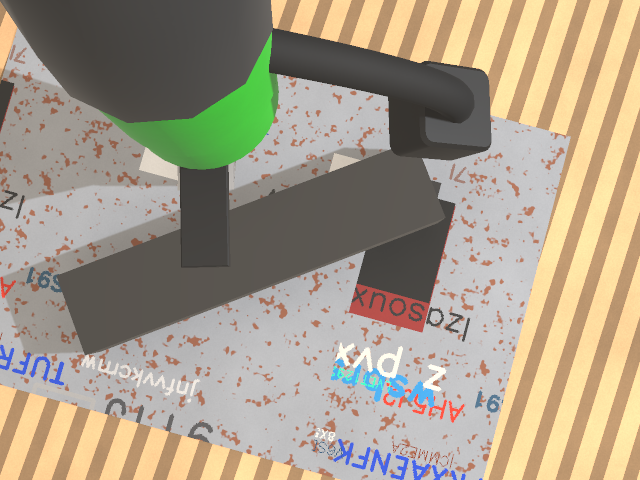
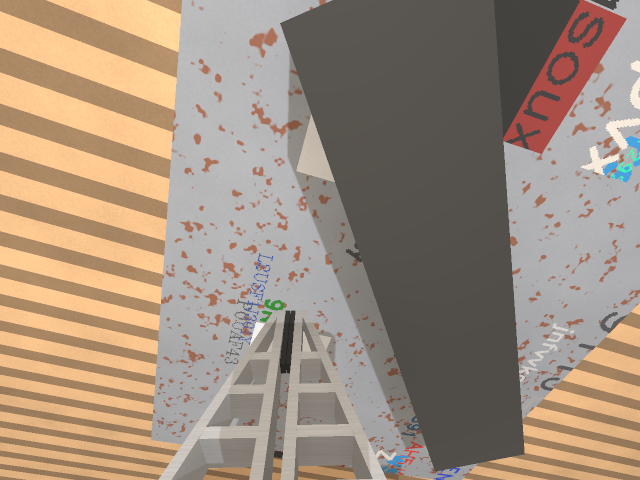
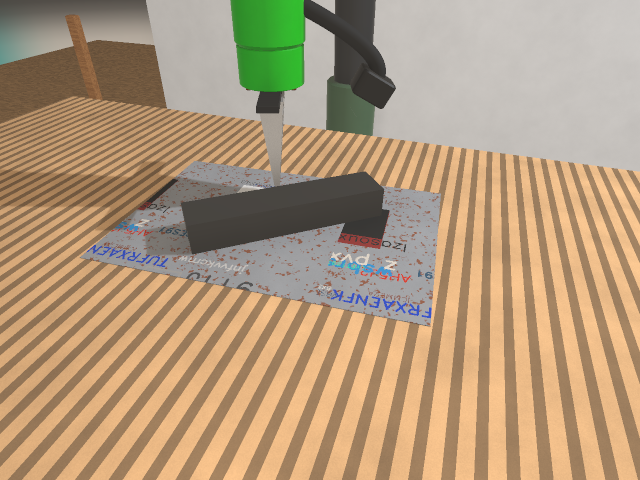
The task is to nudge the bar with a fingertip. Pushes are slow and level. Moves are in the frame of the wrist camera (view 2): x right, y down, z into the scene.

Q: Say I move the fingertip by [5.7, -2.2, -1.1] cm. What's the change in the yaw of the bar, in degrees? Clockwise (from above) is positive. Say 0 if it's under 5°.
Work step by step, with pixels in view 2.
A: The push goes from [291, 315] to [449, 260].
In view 2, it goes mostly right.
The center of mass is at [434, 293].
The push's line passes above the center of mass.
Pushing right, above the center of mass, turns it clockwise.
Answer: 23
